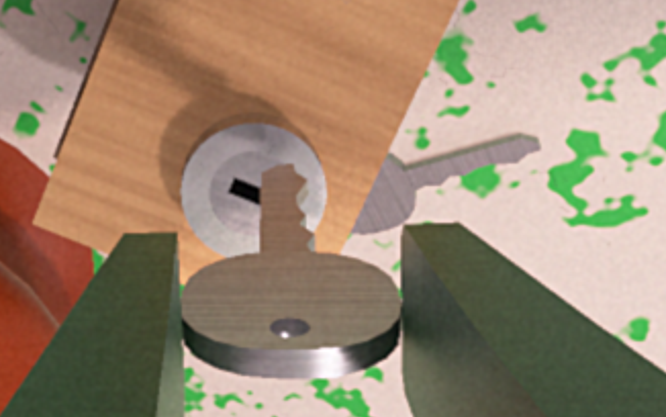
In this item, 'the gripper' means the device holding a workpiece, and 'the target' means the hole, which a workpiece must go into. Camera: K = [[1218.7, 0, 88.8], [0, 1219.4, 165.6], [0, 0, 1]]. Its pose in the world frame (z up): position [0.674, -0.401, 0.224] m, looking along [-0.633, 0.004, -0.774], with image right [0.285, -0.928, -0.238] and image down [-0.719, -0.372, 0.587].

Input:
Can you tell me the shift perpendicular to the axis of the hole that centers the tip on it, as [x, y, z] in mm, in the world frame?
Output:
[-5.9, 1.9, 2.6]
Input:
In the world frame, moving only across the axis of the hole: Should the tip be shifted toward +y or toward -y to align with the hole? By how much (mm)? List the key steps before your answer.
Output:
Move to the right ≈ -4.9 mm, along [0.47, -0.86, -0.21]
Move further from the camera ≈ 4.6 mm, along [-0.79, -0.52, 0.34]
y: -4.9 × -0.86 + 4.6 × -0.52 = 1.8 mm
Answer: +y, 1.8 mm
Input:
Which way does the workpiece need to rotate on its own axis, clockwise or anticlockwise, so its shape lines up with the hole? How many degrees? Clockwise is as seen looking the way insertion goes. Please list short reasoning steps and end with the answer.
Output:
Across its tip, its midline runs from (278, 171) to (293, 171)
Matched to the hole, that would run from (279, 168) to (293, 174)
So it's rolled about 25° anticlockwise
Answer: clockwise, 25°
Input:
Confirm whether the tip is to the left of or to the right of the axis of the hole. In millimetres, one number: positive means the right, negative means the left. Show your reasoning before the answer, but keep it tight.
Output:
Tip at (286, 171), hole at (253, 193)
Gap along the axis ≈ 7.5 mm
Pushed straight in, it lands at (283, 158)
Its miss has a component of 35.0 px to the right
Scale that way ≈ 7.08 px/mm
Offset = 35.0 / 7.08 = 4.9 mm
Answer: 4.9
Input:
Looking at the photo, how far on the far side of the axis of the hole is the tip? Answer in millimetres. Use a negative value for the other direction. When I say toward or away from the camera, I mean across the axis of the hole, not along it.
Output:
-4.6
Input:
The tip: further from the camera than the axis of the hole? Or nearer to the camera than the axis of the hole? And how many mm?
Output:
nearer, 4.6 mm
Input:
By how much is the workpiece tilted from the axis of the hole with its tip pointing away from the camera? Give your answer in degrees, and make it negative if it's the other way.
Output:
-6
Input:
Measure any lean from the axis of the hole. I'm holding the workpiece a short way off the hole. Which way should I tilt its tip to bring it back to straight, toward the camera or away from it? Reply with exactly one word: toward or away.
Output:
away
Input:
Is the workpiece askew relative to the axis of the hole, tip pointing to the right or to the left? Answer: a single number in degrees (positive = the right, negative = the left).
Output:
3
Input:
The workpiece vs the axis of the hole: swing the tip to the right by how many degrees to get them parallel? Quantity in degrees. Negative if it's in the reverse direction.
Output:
-3
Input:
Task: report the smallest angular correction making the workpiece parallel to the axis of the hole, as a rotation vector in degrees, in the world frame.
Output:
[0, 7, 0]
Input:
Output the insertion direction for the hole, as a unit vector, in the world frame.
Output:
[-0.40, 0.00, -0.92]
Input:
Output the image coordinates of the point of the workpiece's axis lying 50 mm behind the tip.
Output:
(290, 354)
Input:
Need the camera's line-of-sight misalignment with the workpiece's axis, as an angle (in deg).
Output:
21°
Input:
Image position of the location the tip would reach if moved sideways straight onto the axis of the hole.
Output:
(254, 208)
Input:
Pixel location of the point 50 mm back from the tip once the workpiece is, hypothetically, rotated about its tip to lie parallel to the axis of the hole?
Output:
(313, 303)
